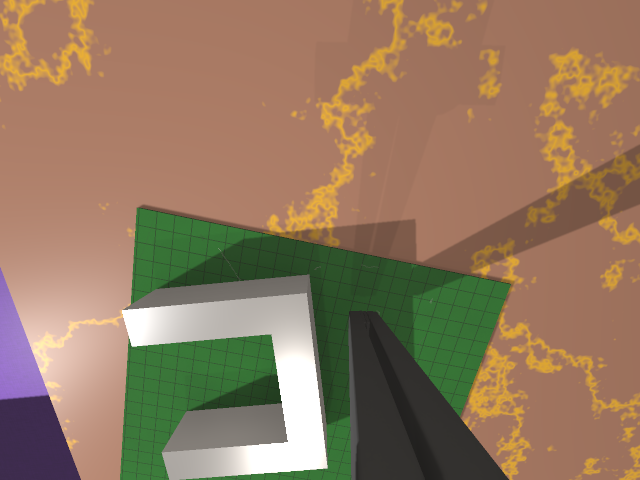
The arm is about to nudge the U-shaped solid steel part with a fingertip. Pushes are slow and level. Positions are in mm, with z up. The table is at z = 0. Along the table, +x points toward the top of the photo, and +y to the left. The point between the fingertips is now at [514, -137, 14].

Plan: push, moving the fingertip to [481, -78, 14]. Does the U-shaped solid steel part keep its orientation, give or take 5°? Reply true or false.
true
